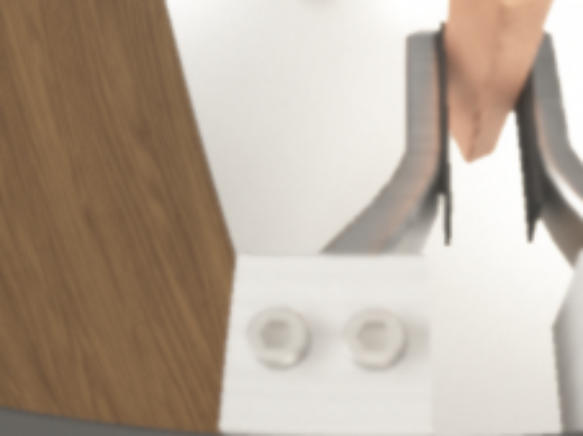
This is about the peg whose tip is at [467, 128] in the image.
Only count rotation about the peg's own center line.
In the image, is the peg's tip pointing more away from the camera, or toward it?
away

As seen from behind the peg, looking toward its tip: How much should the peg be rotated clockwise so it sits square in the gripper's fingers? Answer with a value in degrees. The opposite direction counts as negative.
22
